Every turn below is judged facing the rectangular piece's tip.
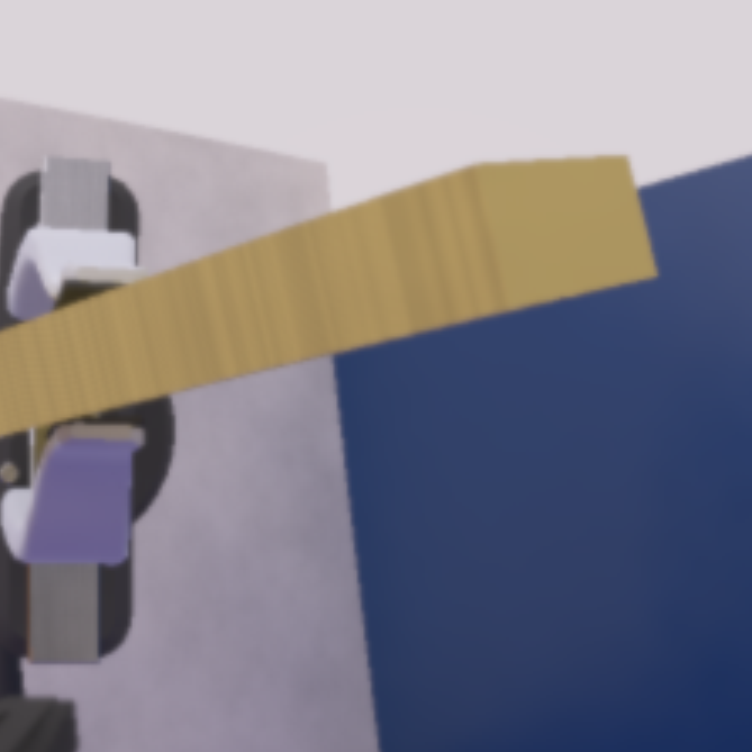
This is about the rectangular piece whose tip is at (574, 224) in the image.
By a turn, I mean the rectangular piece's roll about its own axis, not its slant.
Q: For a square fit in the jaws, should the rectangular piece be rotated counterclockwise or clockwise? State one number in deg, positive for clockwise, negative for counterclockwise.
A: 15.8

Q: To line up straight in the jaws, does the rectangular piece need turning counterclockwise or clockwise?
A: clockwise
